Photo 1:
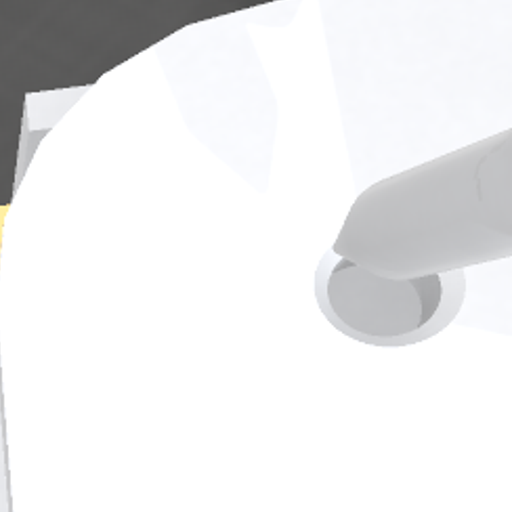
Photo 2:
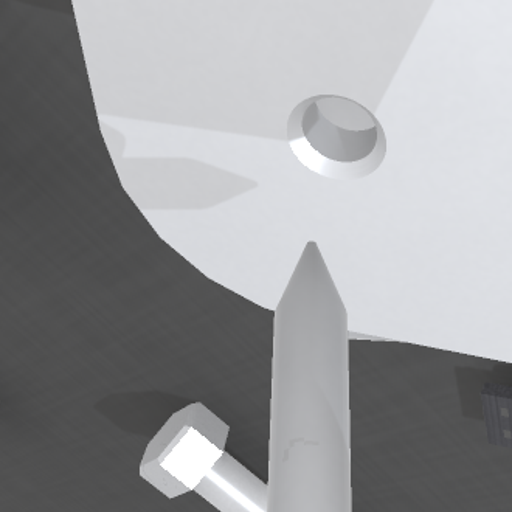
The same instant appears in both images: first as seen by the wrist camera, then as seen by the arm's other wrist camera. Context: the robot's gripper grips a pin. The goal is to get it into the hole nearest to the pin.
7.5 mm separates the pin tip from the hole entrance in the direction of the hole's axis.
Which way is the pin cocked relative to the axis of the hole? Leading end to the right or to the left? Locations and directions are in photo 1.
Left

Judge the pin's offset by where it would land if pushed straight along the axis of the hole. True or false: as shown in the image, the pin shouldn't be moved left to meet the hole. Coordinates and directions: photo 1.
True

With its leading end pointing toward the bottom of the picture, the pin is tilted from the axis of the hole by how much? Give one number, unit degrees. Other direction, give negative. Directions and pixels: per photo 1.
-14.3

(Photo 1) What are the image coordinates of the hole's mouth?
(388, 284)

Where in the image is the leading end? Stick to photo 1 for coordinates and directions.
(340, 247)

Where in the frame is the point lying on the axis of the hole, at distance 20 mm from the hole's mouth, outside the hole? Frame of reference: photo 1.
(505, 151)

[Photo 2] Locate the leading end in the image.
(311, 245)

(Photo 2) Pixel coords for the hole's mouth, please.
(336, 139)

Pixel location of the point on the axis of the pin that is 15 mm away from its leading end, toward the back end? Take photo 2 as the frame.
(310, 382)

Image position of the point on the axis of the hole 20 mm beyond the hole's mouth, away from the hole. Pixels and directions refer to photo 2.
(269, 325)

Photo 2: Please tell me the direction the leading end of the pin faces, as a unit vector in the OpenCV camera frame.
[0.00, -0.82, 0.58]

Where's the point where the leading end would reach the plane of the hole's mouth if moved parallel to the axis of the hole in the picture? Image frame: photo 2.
(334, 181)

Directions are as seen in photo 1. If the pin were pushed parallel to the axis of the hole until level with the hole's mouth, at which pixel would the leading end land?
(309, 289)

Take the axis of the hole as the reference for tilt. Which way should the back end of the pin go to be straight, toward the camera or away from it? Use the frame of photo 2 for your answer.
Away from the camera, by 9.3°.
